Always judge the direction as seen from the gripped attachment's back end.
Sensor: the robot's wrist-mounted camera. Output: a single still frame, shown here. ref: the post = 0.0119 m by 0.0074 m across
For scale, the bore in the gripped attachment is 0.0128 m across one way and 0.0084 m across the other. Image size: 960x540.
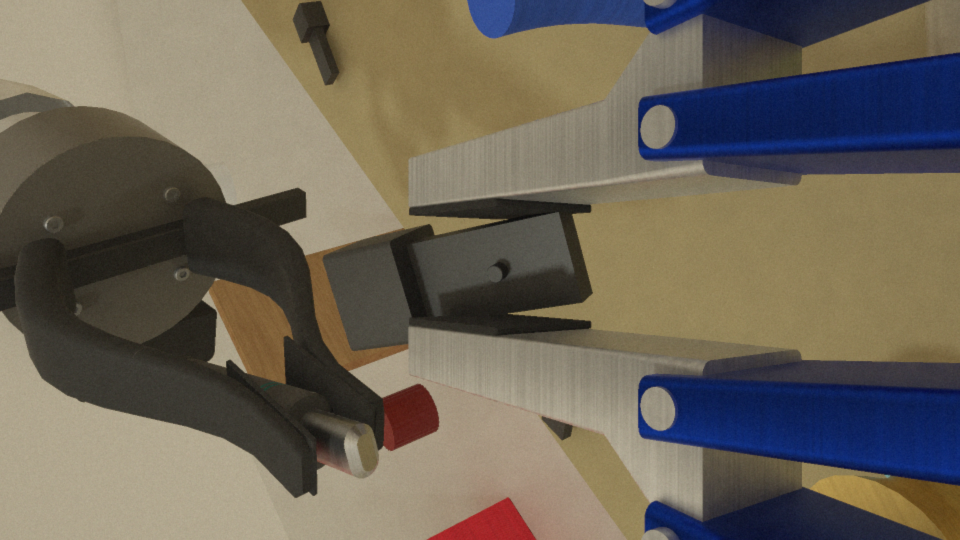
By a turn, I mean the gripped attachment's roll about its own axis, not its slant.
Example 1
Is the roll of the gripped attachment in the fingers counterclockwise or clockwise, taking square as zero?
counterclockwise
